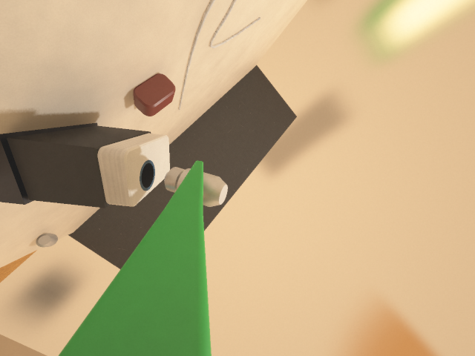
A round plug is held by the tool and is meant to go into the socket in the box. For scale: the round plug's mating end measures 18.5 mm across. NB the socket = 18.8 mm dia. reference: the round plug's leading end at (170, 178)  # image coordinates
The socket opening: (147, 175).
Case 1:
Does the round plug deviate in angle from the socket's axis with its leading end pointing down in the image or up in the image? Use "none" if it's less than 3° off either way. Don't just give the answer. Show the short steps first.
Leading end at (170, 178)
30 mm back along its center line: (205, 189)
If it were straight, that would be at (209, 182)
The difference has a component of 6.9 px down in the image
At about 1.37 px/mm, that's 6.9 / 1.37 = 5.0 mm
Its tail end leans asin(5.0 / 30) = 10° that way, so its leading end points up in the image
Final answer: up
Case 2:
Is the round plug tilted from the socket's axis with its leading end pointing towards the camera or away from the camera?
away
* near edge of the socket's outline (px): (141, 174)
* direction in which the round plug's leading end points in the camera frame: [-0.93, -0.26, 0.25]
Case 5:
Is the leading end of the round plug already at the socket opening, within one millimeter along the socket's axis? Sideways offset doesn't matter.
no
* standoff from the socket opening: 16.6 mm
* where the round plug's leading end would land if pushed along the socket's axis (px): (148, 175)
